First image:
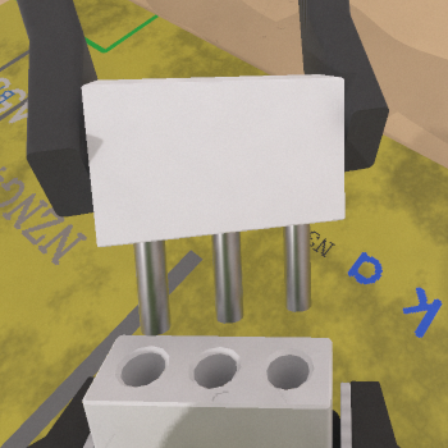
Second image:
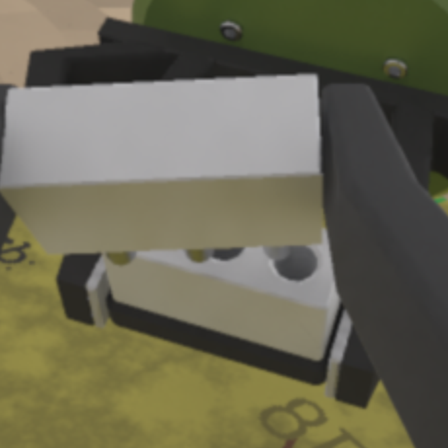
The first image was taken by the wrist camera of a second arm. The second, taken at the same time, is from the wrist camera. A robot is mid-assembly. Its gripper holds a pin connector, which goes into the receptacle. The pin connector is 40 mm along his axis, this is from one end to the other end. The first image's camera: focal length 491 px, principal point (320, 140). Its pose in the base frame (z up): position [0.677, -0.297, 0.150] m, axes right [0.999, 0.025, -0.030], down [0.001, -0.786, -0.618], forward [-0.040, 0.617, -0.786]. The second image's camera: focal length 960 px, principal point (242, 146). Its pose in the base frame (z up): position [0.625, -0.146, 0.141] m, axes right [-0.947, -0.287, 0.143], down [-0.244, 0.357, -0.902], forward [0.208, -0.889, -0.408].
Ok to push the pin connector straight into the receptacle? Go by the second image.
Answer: Not yet. Tilt the pin connector's tail end 4.4° right and 11.1° farther from the camera, pivoting on its leading end. Turn it 18.5° clockwise, as seen from its tail end. Shift the pin connector 3.9 mm right and 4.6 mm farther from the camera. Then push it straight in.
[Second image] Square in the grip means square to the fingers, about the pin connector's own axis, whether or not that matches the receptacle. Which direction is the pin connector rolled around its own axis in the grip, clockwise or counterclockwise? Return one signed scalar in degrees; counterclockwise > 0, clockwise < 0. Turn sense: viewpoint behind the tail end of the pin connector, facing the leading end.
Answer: 0.6
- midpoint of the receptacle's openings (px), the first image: (214, 367)
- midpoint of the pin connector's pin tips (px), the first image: (230, 316)
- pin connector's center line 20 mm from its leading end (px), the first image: (224, 203)
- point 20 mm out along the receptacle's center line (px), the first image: (202, 265)
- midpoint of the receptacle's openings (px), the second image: (223, 239)
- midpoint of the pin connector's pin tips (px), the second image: (199, 248)
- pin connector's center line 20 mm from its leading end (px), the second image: (182, 197)
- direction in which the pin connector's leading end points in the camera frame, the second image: [0.08, 0.44, 0.90]
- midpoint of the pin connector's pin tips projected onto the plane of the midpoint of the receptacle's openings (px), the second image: (201, 266)
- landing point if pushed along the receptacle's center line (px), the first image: (232, 340)
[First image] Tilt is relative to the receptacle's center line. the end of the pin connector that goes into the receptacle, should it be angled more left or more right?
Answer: right
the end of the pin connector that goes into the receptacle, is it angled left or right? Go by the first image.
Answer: left
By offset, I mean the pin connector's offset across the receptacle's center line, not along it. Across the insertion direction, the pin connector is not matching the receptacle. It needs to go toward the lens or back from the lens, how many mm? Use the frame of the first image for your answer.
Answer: Toward the lens, 5.0 mm.
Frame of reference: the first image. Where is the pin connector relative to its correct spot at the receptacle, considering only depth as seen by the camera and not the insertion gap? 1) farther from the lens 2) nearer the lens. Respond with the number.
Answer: 1
